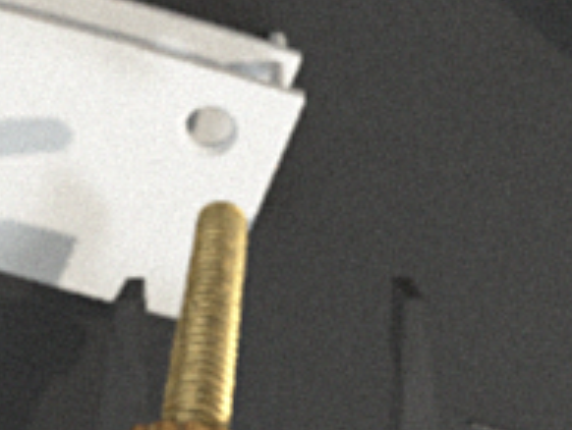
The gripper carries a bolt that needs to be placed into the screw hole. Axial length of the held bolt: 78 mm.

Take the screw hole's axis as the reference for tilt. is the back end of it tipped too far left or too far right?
left
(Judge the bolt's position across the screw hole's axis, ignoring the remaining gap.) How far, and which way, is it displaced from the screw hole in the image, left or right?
5.9 mm right
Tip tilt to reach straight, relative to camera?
2° away from the camera.
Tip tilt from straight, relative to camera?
2° toward the camera.
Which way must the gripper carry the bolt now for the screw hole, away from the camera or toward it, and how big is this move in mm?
Away from the camera, 2.3 mm.
